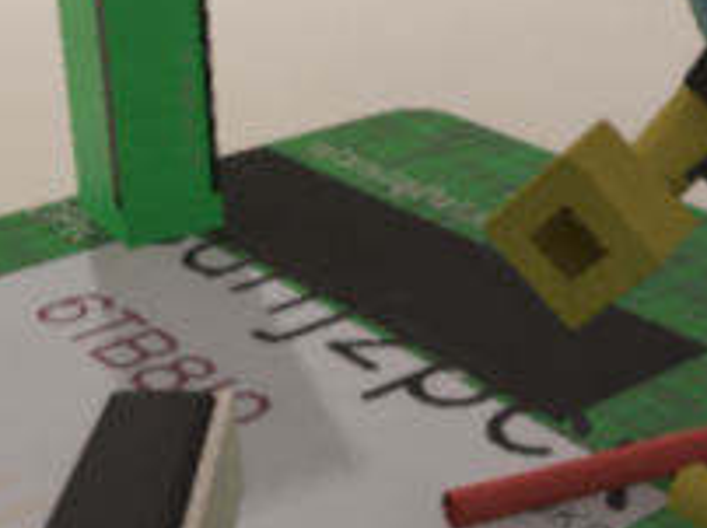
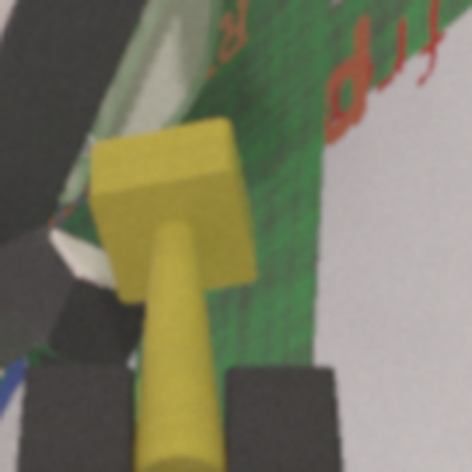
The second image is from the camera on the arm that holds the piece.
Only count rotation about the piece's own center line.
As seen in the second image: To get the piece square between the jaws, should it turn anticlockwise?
No
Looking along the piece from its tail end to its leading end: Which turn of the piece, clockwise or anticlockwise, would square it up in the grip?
Clockwise
